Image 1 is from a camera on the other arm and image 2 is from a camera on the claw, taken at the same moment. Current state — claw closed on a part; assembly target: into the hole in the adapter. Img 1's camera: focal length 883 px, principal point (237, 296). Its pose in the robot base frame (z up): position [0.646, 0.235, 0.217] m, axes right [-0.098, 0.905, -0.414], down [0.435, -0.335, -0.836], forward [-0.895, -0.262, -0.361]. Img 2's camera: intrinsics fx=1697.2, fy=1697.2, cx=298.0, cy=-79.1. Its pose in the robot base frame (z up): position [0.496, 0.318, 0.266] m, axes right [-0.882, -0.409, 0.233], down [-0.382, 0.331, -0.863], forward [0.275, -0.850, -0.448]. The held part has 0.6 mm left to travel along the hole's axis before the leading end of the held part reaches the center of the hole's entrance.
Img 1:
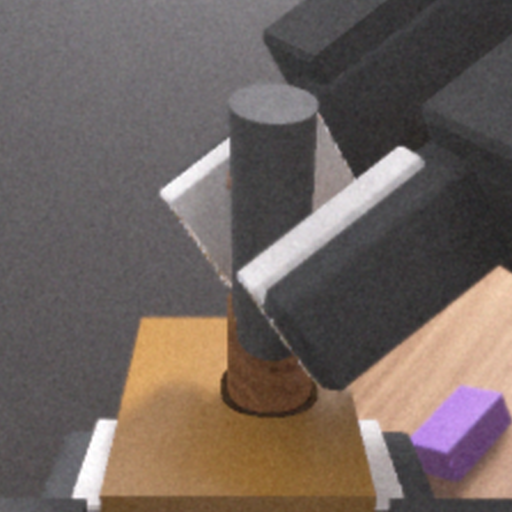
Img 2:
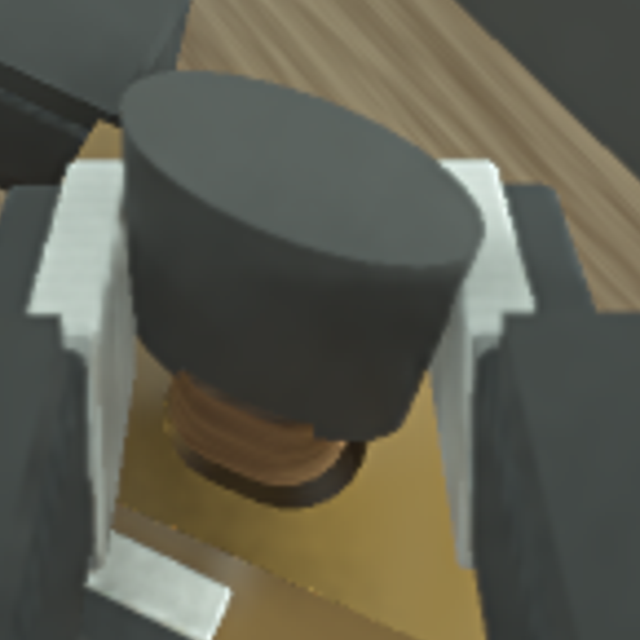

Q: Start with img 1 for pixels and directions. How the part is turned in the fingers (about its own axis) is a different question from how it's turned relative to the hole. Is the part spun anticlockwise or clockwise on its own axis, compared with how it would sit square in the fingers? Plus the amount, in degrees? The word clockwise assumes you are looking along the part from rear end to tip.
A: Clockwise, 23°
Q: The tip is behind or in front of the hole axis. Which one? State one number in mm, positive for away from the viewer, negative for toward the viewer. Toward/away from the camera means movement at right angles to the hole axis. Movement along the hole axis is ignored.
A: -1.0
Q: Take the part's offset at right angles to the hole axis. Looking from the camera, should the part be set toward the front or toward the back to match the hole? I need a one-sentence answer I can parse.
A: It should be set toward the back.
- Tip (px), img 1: (268, 385)
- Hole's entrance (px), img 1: (268, 386)
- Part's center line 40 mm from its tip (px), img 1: (272, 137)
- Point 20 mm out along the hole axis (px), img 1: (270, 270)
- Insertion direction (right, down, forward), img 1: [0.00, 0.92, 0.39]
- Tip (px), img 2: (258, 411)
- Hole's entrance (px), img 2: (266, 419)
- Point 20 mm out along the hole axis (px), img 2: (284, 324)
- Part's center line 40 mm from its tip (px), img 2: (294, 198)
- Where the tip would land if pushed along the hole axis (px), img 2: (258, 414)
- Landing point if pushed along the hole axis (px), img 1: (268, 389)
